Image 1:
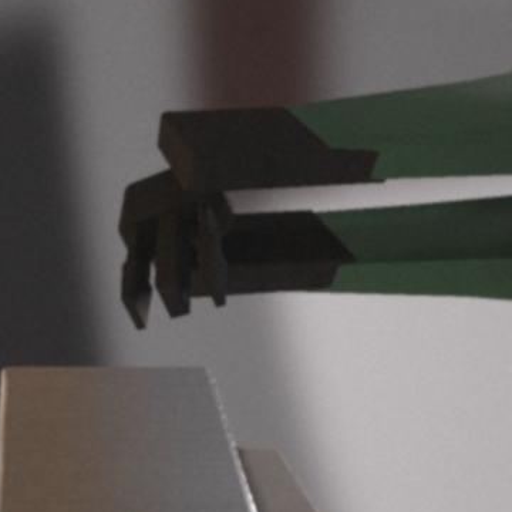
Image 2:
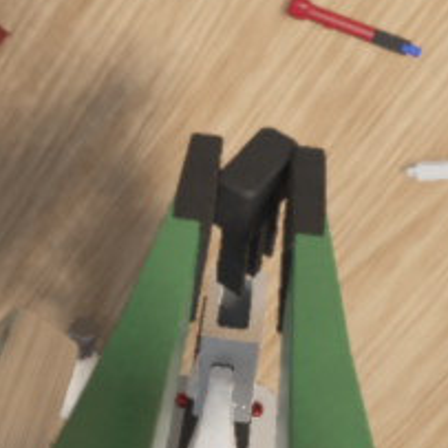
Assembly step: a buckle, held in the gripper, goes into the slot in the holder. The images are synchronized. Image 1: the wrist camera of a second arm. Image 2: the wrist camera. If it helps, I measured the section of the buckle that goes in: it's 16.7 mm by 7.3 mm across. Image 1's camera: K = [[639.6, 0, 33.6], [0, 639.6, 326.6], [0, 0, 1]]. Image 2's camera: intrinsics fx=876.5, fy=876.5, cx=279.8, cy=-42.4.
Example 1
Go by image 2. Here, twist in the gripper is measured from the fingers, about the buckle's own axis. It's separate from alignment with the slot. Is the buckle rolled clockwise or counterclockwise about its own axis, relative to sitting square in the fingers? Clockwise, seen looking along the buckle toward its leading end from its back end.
Clockwise
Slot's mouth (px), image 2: (235, 302)
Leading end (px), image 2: (245, 267)
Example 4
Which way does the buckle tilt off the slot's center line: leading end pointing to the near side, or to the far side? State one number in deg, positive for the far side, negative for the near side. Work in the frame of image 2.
11
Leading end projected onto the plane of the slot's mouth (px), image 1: (206, 420)
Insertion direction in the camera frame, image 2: [-0.11, 0.90, 0.41]
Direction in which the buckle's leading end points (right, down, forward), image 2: [-0.10, 0.81, 0.57]
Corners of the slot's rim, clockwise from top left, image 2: (223, 275), (254, 279), (248, 330), (215, 326)
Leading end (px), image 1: (172, 301)
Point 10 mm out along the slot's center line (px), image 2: (239, 274)
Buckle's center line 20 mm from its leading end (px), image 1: (174, 237)
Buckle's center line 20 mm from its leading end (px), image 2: (251, 215)
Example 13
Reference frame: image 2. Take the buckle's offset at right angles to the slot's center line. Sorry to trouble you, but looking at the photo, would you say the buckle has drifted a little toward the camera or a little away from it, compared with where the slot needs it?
toward
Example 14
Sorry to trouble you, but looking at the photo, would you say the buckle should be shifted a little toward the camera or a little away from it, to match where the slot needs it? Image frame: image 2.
away
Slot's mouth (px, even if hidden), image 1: (102, 412)
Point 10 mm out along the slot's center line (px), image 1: (96, 360)
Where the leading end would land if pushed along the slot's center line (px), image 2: (235, 342)
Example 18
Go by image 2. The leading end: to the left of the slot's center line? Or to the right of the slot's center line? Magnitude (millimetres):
1 mm right
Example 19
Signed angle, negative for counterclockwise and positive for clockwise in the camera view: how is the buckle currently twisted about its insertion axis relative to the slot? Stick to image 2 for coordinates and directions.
29°
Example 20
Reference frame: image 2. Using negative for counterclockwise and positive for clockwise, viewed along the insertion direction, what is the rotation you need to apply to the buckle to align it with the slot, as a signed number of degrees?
-29°
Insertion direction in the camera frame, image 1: [0.00, 0.63, -0.78]
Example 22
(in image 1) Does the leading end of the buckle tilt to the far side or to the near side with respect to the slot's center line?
Near side
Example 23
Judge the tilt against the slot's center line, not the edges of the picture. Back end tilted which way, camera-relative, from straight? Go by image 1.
Away from the camera.
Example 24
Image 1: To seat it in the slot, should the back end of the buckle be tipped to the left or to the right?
left
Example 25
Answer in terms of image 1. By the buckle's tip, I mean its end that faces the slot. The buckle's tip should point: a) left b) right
b
